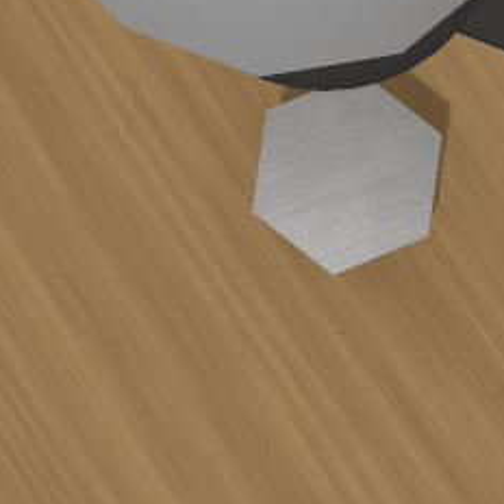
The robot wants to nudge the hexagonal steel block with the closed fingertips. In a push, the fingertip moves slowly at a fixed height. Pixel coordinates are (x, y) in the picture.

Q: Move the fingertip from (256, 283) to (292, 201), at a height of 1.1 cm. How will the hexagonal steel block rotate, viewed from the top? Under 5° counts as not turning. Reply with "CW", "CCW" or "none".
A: CW
